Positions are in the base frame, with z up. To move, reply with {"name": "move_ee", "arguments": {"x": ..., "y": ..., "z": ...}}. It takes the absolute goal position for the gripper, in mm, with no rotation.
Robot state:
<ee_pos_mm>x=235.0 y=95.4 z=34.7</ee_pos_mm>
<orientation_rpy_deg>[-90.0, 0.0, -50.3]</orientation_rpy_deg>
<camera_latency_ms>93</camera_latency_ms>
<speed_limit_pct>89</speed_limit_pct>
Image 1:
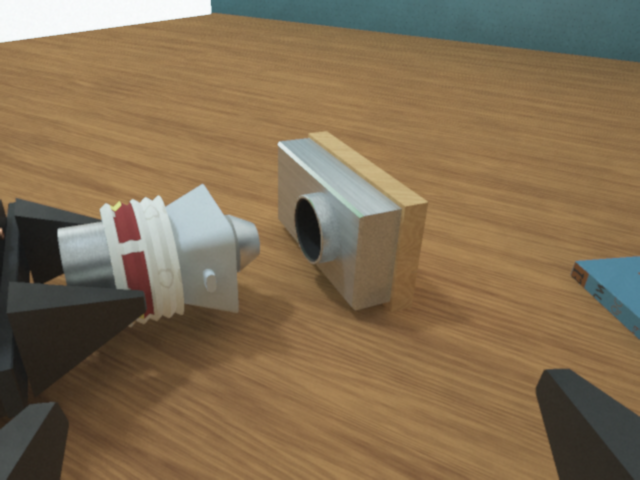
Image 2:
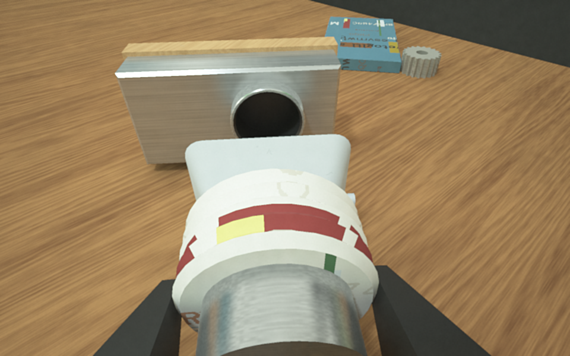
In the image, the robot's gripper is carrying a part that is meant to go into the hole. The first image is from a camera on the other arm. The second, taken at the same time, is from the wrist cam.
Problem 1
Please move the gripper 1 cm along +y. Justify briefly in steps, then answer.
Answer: Now at x=235.0 y=95.4 z=34.7
Move by x=0.0 y=10.0 z=0.0
x: 235.0 + 0.0 = 235.0
y: 95.4 + 10.0 = 105.4
z: 34.7 + 0.0 = 34.7
Answer: {"name": "move_ee", "arguments": {"x": 235.0, "y": 105.4, "z": 34.7}}
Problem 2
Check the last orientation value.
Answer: [-90.0, 0.0, -50.3]
